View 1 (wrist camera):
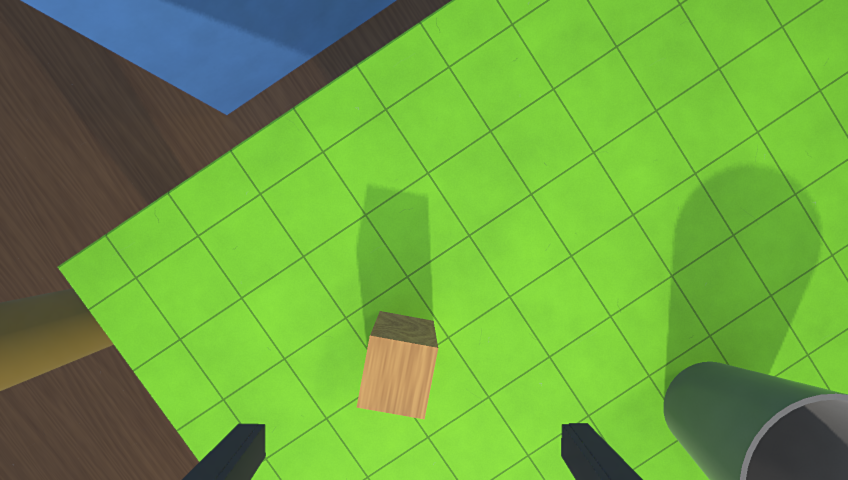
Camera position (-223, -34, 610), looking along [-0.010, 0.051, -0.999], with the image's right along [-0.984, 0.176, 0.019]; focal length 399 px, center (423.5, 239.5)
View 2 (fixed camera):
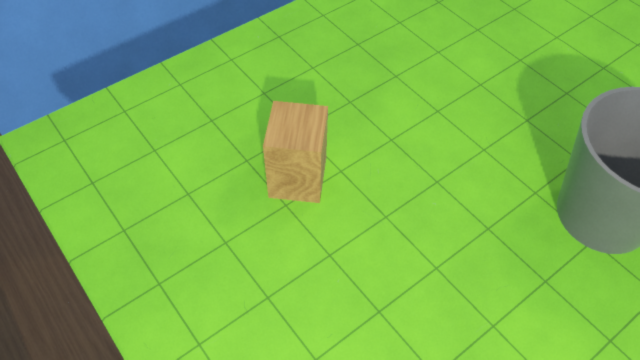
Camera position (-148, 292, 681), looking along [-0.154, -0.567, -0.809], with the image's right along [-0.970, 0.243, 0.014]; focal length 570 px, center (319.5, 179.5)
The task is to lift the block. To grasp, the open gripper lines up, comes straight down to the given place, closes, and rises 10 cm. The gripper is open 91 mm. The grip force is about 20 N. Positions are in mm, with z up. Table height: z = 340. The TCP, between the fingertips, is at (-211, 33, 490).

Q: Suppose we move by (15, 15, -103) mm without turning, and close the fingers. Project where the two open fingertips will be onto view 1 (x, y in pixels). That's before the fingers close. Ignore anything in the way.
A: (313, 370) and (473, 370)

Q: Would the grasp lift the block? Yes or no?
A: Yes
